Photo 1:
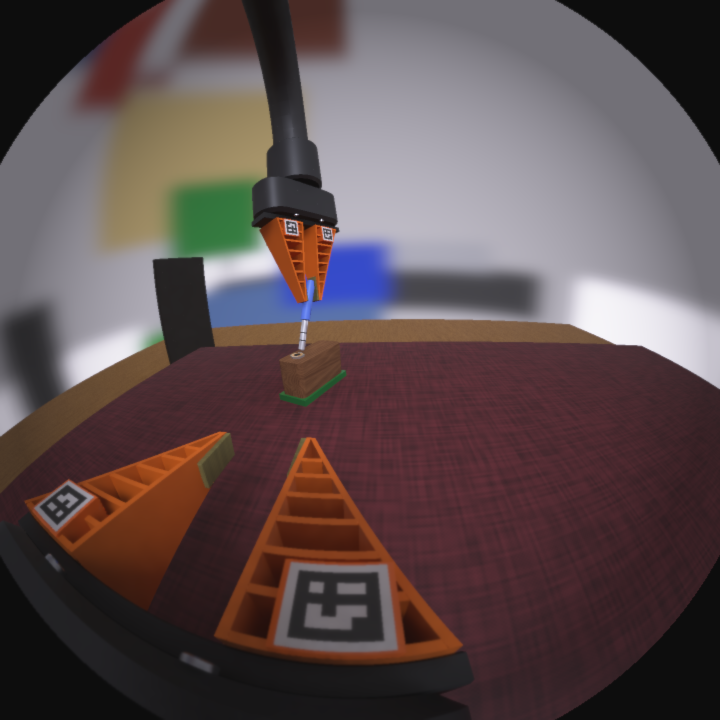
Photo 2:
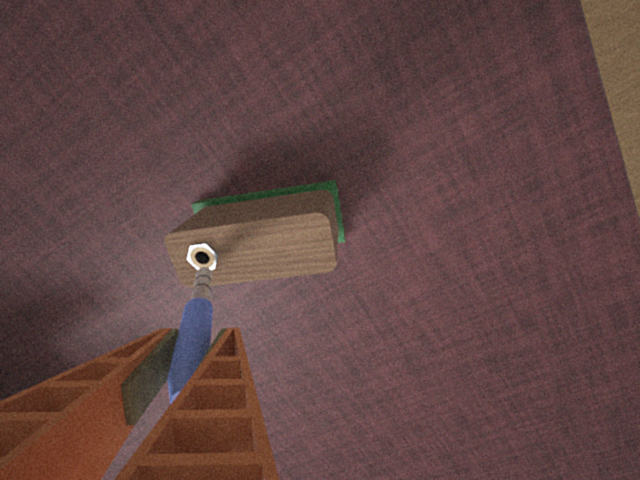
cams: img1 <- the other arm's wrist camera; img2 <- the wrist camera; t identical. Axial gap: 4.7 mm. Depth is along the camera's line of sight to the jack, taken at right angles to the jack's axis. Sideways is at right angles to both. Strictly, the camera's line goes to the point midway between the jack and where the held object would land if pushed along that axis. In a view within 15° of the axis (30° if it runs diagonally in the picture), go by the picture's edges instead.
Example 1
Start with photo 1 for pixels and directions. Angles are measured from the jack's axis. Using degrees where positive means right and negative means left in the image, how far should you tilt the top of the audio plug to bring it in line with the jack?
-13°
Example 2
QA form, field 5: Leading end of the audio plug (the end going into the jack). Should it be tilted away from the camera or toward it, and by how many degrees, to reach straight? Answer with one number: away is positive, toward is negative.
16°
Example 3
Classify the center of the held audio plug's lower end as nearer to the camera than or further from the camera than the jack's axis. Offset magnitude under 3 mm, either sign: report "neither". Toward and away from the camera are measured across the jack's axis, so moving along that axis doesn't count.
neither
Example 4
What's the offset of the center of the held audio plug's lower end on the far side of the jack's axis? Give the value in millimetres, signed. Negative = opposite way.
-2
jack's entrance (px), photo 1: (297, 354)
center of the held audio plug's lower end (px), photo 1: (301, 350)
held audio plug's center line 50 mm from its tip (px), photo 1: (307, 299)
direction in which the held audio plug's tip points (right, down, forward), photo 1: [-0.11, 0.99, 0.02]
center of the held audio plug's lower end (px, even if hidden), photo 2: (204, 272)
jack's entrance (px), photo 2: (202, 257)
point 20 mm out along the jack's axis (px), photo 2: (180, 282)
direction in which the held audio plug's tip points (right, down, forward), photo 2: [-0.29, -0.31, 0.91]
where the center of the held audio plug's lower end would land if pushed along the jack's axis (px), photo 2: (208, 267)
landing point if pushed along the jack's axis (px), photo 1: (302, 354)
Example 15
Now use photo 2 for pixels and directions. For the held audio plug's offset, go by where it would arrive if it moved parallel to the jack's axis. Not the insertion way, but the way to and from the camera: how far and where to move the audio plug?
2 mm closer to the camera
